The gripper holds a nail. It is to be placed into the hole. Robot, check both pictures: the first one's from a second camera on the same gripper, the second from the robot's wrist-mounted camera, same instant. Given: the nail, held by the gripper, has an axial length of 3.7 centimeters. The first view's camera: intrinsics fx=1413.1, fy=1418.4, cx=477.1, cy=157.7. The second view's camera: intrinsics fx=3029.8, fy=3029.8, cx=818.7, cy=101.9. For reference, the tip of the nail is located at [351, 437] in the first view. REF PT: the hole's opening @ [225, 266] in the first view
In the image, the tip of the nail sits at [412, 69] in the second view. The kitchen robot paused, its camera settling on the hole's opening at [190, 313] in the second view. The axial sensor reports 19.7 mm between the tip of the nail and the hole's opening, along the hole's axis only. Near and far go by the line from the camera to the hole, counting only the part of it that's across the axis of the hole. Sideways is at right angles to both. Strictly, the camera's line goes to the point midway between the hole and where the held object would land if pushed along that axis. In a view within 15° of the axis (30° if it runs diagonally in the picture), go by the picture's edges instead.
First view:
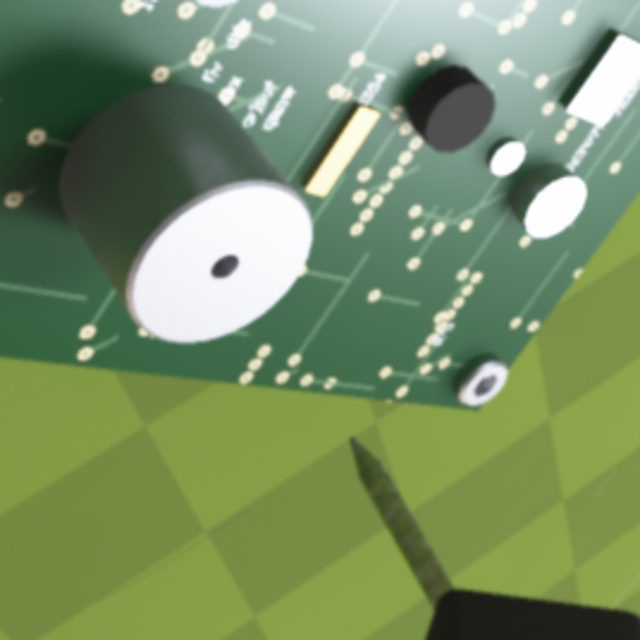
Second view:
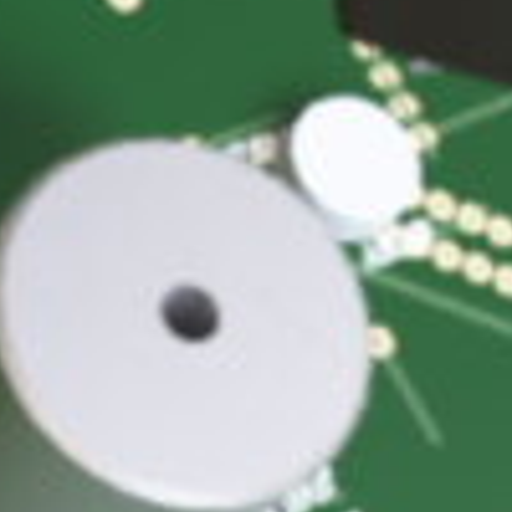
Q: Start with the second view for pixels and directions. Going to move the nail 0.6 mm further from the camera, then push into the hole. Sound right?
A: No. That move goes the wrong way. Tilt the nail's rear end 11 degrees further from the camera, pivoting on its leading end. Shift the nail 0.6 mm nearer to the camera. Then slide it straight in.
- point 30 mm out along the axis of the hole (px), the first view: [432, 554]
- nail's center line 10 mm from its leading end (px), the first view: [422, 561]
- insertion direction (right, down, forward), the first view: [-0.56, -0.57, 0.60]
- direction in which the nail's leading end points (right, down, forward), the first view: [-0.51, -0.71, 0.49]
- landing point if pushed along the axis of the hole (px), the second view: [194, 299]
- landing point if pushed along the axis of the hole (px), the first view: [223, 261]
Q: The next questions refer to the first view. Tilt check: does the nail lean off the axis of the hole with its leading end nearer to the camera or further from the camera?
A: nearer
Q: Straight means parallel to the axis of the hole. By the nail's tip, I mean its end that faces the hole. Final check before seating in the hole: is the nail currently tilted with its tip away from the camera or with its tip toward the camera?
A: It is tilted with its tip 9° toward the camera.
